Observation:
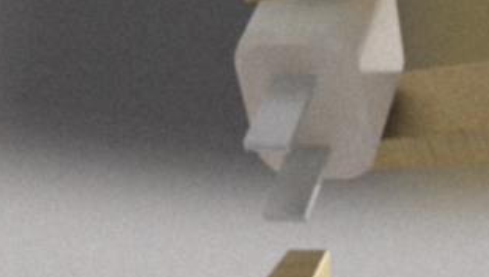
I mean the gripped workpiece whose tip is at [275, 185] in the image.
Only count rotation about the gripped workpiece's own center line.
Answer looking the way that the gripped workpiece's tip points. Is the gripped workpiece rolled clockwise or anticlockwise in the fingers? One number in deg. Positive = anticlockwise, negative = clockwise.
11
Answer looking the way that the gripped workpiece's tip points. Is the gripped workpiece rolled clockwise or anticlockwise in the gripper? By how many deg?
Anticlockwise, 11 degrees
